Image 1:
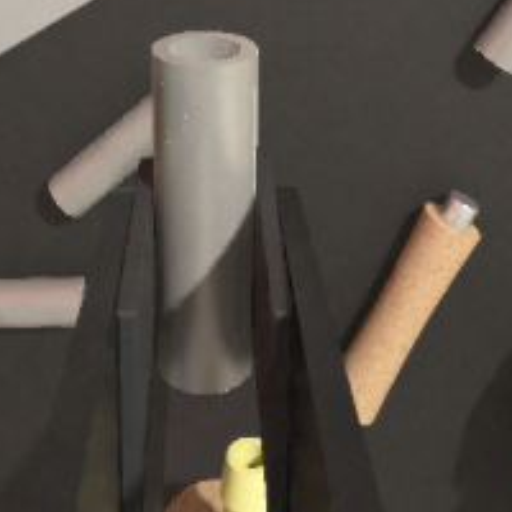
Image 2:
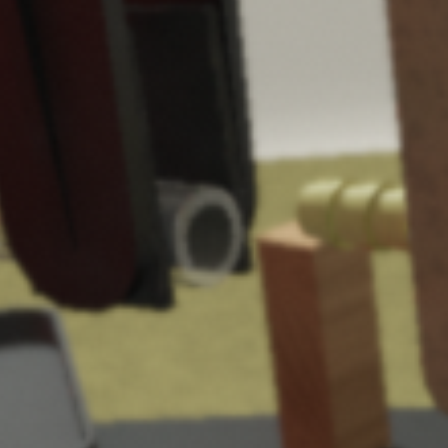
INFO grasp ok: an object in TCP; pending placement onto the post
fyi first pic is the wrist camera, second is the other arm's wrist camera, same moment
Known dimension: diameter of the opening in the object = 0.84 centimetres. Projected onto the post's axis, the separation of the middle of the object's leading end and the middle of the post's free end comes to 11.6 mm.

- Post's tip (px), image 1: (251, 455)
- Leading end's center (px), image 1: (204, 362)
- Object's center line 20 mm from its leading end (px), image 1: (204, 217)
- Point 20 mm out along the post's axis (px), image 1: (253, 315)
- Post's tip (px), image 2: (312, 211)
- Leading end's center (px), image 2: (210, 237)
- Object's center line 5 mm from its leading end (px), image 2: (179, 234)
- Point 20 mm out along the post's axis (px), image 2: (188, 199)
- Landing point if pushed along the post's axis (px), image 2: (284, 246)
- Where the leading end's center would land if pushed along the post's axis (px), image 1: (204, 440)
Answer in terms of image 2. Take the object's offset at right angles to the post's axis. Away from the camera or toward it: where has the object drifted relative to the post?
Toward it
